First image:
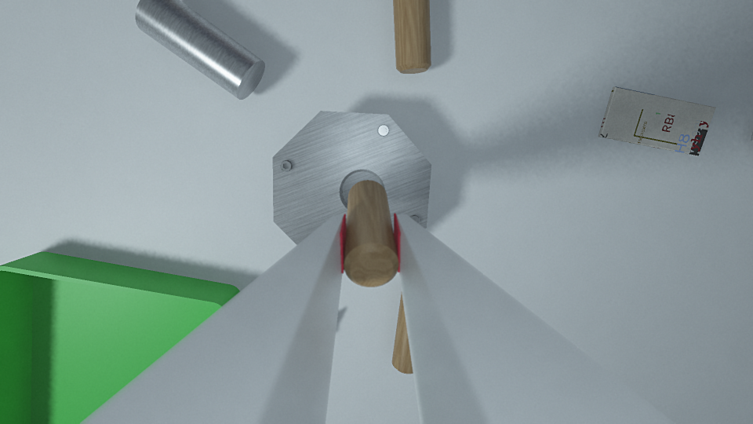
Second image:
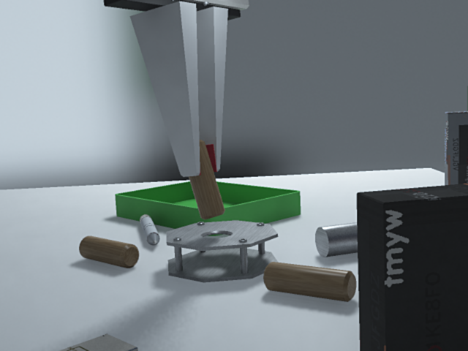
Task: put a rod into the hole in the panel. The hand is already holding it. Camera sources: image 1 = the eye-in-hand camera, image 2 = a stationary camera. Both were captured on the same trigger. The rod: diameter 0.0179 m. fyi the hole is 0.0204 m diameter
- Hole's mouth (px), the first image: (362, 192)
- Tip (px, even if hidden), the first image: (367, 196)
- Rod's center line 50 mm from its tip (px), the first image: (371, 260)
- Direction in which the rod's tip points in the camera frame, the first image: [-0.05, -0.47, 0.88]
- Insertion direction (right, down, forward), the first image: [-0.03, -0.20, 0.98]
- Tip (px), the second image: (213, 216)
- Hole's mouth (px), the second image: (216, 234)
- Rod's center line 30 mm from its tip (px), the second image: (201, 176)
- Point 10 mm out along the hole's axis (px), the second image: (216, 220)
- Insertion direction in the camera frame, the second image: [0.05, 0.99, 0.13]
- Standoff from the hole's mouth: 13 mm
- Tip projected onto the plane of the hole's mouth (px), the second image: (214, 235)
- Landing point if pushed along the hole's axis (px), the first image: (367, 192)
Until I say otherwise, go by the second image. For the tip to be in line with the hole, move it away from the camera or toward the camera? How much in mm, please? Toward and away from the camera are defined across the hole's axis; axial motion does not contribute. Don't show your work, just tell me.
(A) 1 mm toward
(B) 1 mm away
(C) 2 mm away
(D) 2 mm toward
C
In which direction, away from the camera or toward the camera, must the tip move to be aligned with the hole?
Away
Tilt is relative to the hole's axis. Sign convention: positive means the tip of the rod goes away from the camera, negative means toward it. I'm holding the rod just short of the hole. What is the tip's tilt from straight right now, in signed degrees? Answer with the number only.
-10
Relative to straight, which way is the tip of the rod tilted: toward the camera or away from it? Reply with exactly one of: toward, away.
toward
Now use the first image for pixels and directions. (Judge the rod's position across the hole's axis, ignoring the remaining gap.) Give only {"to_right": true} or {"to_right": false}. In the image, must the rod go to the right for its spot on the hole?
{"to_right": false}
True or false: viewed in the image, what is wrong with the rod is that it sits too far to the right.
True
